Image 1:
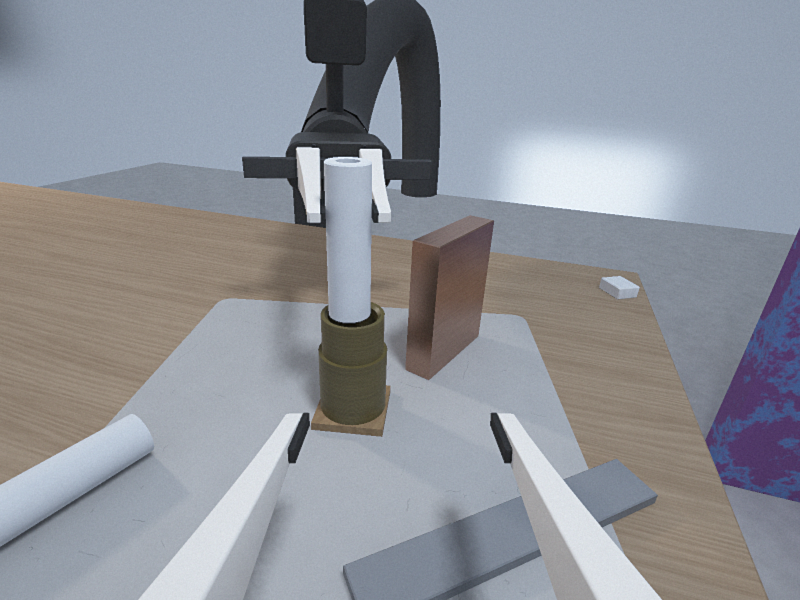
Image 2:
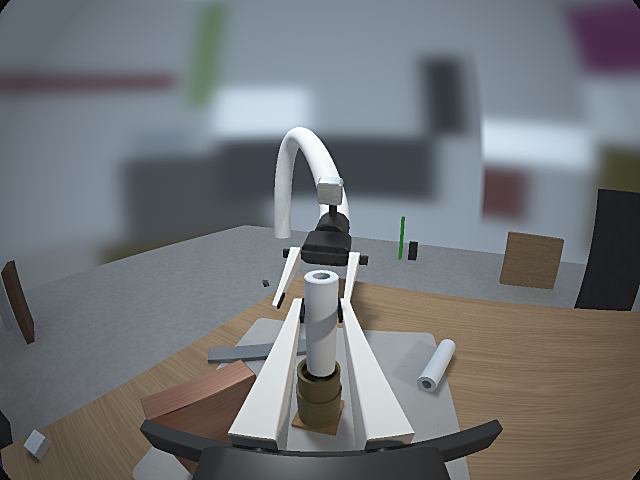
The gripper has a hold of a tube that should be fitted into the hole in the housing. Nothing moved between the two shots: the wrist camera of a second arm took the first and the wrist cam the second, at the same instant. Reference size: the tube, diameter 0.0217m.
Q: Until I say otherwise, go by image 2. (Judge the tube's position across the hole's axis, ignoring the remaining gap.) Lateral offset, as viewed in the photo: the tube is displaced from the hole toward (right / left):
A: Right
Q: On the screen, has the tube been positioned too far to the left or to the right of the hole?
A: It has been positioned too far to the right.
